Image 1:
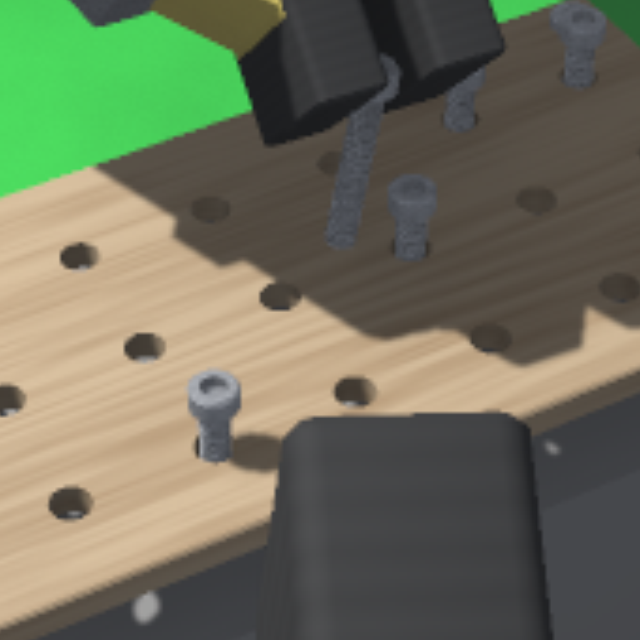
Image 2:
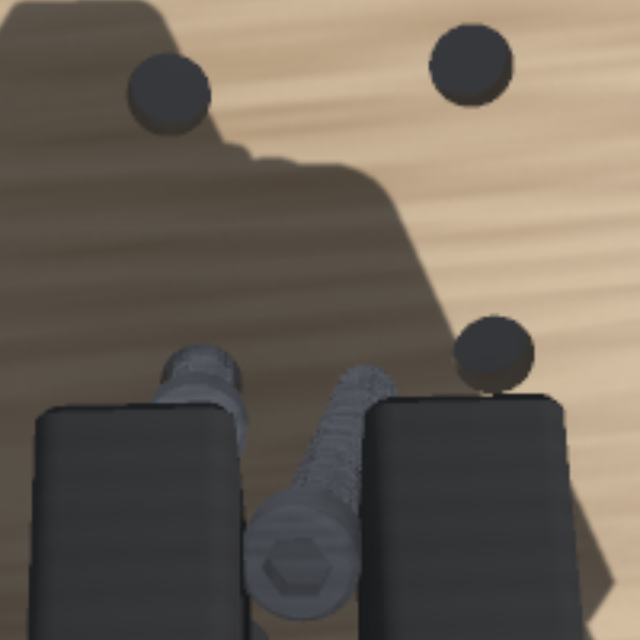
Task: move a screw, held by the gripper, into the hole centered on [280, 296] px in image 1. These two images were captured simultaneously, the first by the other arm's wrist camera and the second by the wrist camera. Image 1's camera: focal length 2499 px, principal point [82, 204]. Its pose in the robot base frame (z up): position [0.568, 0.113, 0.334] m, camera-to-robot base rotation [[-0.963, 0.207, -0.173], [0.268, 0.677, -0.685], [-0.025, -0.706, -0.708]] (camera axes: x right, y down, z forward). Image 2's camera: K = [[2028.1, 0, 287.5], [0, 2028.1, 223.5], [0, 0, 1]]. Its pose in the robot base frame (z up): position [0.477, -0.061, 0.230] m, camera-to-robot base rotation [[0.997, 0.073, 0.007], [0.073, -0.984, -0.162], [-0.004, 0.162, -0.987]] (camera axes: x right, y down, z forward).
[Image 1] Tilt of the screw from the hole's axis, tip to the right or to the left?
Left
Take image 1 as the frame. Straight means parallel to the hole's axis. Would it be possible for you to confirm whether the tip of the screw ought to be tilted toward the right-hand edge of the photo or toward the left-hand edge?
It ought to be tilted toward the right-hand edge.
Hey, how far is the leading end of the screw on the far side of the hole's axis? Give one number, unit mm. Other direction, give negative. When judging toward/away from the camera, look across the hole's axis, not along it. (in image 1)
3.9
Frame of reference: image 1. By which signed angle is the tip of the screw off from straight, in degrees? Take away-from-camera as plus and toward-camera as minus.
-4°
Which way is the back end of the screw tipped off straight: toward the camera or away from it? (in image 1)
The back end is tipped away from the camera.
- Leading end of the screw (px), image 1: [339, 240]
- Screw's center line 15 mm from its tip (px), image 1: [359, 143]
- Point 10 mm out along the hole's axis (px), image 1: [279, 237]
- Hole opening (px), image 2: [493, 355]
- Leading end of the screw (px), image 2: [367, 394]
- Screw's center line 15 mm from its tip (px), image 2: [331, 483]
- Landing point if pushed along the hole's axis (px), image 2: [363, 364]
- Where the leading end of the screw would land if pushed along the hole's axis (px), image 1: [339, 275]
